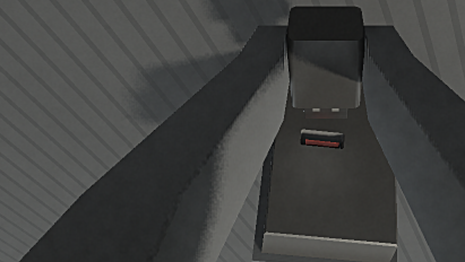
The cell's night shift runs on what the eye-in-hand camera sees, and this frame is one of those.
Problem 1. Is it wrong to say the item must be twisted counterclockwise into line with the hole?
Yes

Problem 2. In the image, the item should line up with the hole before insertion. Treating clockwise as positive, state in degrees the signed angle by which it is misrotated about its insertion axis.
-3.0°

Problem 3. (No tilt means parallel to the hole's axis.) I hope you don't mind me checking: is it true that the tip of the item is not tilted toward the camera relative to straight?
Yes

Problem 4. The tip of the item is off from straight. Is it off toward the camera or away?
away

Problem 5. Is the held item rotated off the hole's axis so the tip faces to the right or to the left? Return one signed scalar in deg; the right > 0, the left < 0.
5.5

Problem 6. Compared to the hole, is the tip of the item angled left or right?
Right.

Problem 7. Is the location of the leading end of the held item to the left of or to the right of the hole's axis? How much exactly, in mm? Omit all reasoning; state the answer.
1 mm left

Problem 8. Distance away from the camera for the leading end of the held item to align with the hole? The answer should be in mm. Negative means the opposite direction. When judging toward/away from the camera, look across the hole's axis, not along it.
-4

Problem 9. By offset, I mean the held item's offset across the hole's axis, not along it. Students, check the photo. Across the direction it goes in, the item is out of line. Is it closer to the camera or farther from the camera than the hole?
Farther
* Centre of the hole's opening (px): [322, 139]
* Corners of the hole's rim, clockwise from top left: [301, 129], [344, 133], [343, 149], [300, 144]
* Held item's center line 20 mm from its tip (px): [325, 77]
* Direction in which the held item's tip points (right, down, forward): [0.00, 0.56, 0.83]
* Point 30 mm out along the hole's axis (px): [336, 80]
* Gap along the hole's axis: 9 mm
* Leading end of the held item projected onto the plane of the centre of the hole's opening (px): [322, 127]
